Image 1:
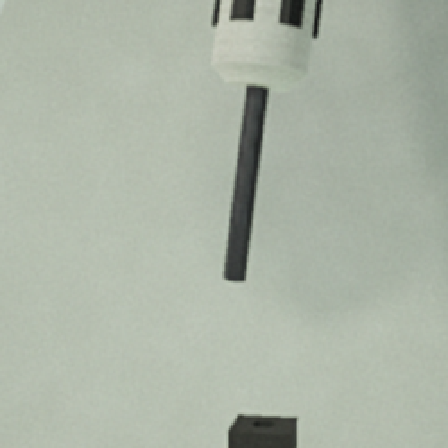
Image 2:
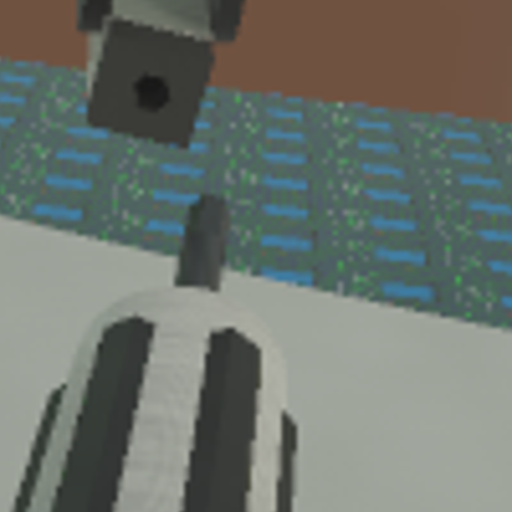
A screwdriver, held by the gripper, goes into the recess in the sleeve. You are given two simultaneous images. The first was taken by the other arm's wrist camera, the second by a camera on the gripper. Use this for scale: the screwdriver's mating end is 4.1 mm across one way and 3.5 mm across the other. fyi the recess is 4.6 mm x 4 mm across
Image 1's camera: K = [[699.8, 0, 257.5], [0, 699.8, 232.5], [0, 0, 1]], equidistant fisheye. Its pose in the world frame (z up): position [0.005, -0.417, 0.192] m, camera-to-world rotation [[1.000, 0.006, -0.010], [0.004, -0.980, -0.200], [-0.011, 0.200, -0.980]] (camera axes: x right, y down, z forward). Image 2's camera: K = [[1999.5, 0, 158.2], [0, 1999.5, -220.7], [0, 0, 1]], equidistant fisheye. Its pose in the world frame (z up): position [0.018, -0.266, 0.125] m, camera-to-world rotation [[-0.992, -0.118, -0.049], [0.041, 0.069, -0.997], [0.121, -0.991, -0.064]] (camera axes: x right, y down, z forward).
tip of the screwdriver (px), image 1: (233, 280)
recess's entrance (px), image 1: (263, 424)
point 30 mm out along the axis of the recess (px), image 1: (265, 259)
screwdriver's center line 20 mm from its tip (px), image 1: (247, 167)
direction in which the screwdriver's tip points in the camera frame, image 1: [-0.12, 0.99, 0.10]
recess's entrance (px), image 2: (150, 93)
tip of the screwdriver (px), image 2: (210, 211)
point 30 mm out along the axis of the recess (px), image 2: (155, 214)
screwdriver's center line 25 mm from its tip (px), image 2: (190, 319)
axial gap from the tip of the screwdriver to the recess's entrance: 26.1 mm
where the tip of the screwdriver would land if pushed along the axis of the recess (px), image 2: (199, 107)
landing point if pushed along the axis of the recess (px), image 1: (233, 422)
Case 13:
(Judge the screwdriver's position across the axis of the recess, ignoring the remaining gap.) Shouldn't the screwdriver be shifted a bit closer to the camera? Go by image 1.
Yes
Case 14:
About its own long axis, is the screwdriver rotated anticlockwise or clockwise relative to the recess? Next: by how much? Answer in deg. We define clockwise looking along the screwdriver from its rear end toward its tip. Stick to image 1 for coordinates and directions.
Can't tell exactly from this view: probably between 6° clockwise and 29° anticlockwise. A closer look or another angle would help.
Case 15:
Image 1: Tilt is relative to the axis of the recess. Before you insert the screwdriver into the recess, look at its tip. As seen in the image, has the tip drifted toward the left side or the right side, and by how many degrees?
The left side, 7 degrees
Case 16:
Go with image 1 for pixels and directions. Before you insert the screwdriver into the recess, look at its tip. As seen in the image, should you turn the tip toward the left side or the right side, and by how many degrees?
The right side, 7 degrees
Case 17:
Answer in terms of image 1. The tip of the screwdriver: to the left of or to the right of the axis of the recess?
left
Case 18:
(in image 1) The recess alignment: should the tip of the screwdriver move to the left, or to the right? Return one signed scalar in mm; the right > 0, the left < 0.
5.4
